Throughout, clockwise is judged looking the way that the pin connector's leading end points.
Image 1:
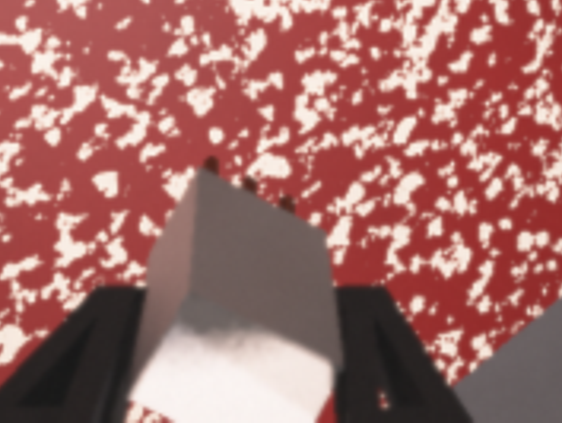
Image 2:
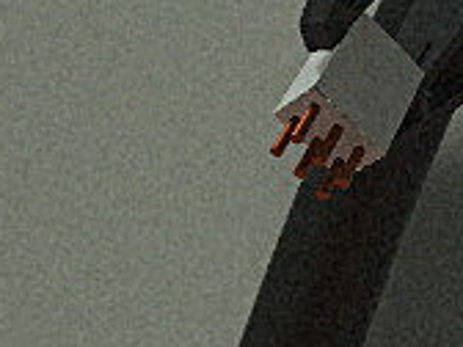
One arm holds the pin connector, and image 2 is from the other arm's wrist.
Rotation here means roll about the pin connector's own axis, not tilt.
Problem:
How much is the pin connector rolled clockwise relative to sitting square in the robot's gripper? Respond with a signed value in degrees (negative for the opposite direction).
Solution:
29
